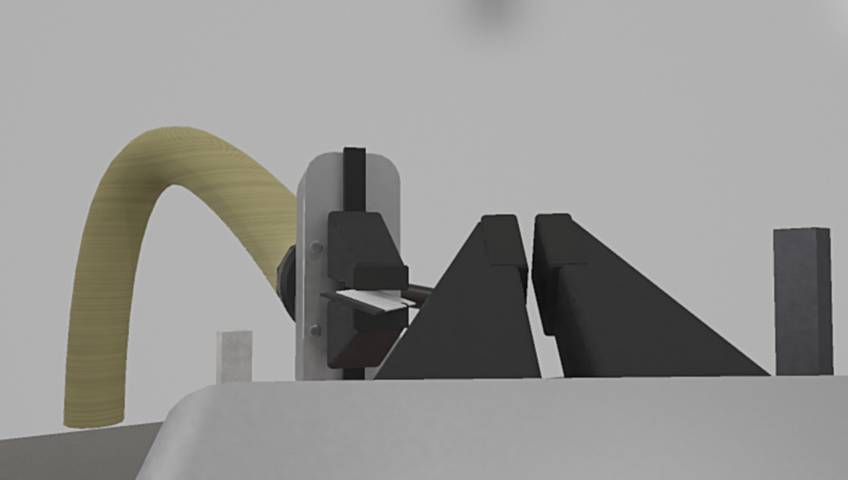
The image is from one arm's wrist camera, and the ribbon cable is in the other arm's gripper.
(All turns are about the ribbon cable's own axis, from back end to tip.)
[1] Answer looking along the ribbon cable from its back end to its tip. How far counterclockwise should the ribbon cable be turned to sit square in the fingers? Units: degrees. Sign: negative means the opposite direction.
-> -18
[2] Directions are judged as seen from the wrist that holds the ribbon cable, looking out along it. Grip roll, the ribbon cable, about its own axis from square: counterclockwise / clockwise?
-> Counterclockwise
